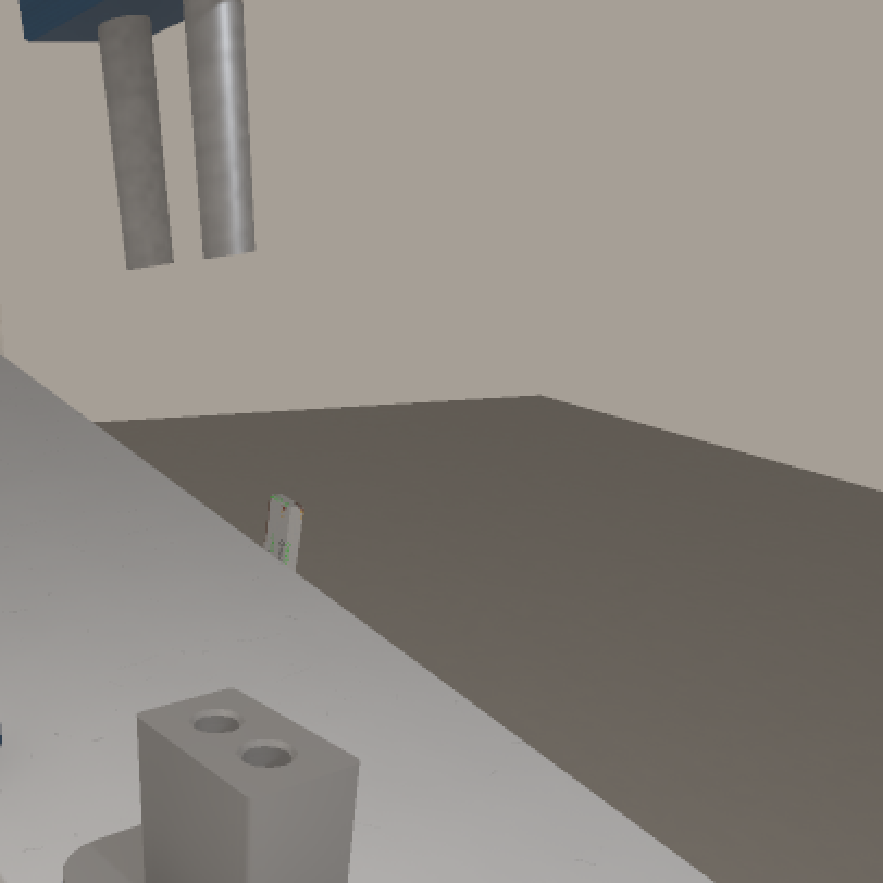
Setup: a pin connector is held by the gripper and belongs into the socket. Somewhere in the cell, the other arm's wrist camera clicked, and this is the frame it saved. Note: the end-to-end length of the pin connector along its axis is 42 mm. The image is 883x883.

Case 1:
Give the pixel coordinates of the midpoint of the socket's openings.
[240, 736]
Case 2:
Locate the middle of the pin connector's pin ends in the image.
[187, 261]
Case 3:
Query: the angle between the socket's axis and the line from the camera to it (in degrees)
64°
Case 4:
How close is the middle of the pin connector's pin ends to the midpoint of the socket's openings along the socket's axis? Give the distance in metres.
0.0554 m
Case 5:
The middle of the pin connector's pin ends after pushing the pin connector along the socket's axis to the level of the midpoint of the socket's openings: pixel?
[194, 769]
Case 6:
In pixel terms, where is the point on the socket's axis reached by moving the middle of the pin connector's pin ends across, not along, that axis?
[249, 263]
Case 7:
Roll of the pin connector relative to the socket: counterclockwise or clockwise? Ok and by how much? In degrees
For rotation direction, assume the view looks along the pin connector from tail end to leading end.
counterclockwise, 7°
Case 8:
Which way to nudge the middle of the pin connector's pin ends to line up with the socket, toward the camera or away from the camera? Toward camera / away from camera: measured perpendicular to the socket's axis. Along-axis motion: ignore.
away
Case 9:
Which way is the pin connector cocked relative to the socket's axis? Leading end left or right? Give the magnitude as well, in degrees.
right, 5°
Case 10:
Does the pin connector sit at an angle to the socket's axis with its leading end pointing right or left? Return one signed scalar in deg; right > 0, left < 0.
+5
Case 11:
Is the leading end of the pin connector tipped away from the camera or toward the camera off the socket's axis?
away
